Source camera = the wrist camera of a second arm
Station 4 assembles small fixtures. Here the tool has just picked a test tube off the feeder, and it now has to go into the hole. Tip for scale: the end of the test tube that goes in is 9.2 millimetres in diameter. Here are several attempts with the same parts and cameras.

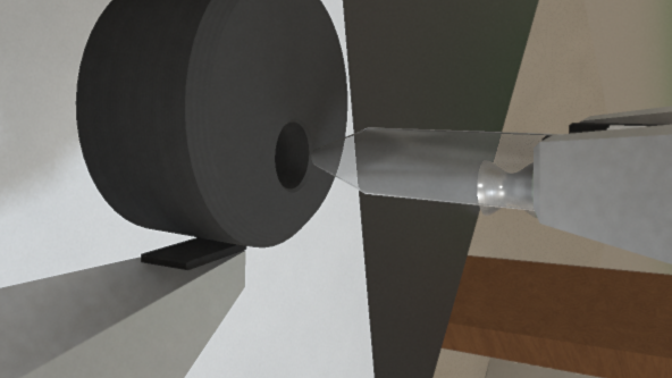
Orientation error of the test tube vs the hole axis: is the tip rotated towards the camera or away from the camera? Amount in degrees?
0 degrees
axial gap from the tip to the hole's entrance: 3 mm

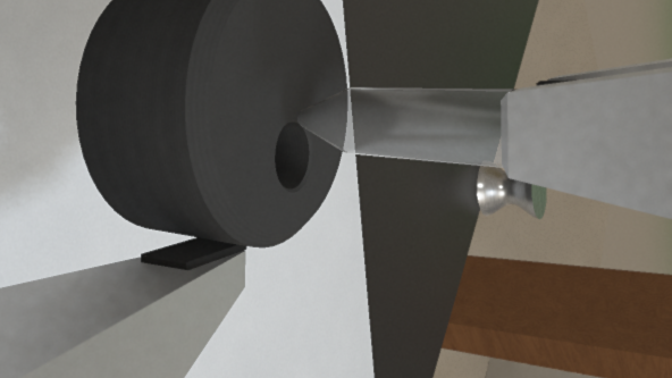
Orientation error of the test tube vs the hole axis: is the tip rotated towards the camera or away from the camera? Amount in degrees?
away, 6 degrees
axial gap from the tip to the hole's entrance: 1 mm
